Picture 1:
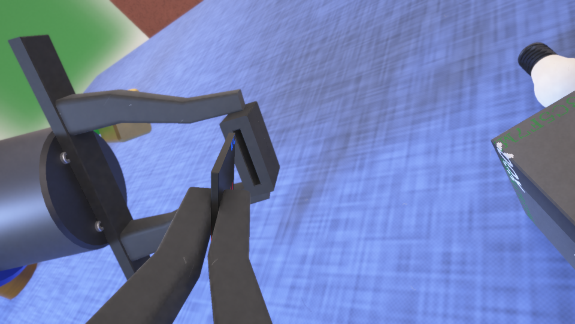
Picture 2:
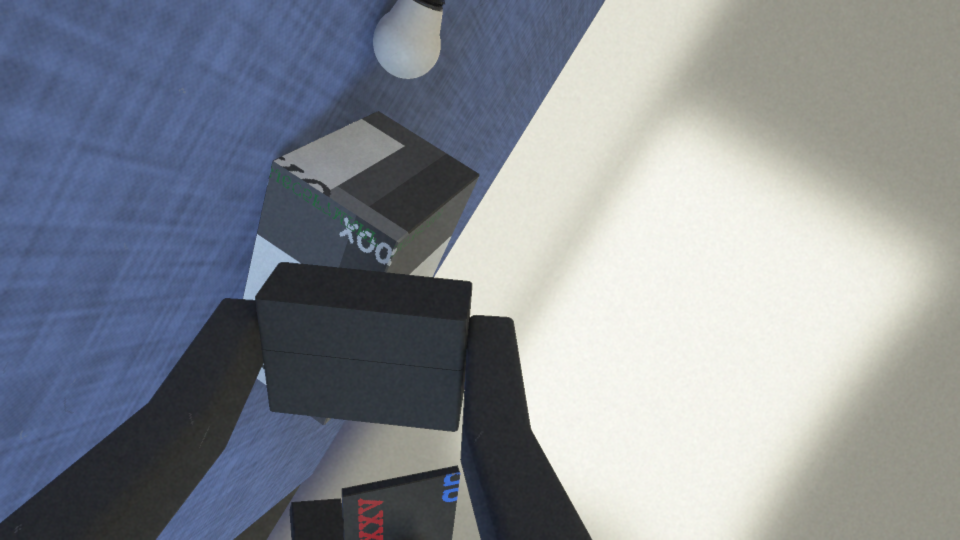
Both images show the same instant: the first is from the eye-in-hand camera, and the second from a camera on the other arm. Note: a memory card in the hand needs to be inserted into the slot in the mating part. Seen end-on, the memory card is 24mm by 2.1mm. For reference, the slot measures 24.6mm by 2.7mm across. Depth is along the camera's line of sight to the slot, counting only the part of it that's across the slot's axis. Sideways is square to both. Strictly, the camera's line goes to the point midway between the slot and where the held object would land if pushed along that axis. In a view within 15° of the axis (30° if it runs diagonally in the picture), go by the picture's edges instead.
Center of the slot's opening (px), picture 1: (247, 158)
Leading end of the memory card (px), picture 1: (231, 165)
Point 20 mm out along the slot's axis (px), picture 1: (237, 179)
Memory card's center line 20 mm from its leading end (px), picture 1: (221, 192)
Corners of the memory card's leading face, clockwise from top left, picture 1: (229, 132), (235, 132), (233, 196), (227, 196)
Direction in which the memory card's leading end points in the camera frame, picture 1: [0.00, -0.39, 0.92]
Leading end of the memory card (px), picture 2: (402, 480)
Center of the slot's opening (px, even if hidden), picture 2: (370, 398)
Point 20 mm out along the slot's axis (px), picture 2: (371, 473)
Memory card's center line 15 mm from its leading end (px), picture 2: (400, 523)
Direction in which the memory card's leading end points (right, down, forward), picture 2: [0.10, -0.81, -0.58]
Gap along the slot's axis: 21 mm
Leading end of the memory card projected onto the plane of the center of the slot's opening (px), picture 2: (403, 400)
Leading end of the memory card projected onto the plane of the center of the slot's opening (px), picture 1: (243, 144)
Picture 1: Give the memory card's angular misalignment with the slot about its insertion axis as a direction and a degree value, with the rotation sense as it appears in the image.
clockwise 22.3 deg
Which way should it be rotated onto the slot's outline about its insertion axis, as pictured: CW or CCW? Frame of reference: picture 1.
CCW
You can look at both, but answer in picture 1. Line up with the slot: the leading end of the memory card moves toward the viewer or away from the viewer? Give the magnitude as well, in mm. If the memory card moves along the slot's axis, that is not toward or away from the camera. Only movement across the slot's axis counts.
5 mm away
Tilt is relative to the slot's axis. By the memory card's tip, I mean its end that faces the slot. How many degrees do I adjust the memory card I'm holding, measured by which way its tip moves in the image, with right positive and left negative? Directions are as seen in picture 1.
4.4°
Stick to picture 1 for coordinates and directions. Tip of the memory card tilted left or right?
Left
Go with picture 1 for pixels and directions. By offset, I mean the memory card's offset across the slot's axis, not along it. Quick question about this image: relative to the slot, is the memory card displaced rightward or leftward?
It's displaced leftward.
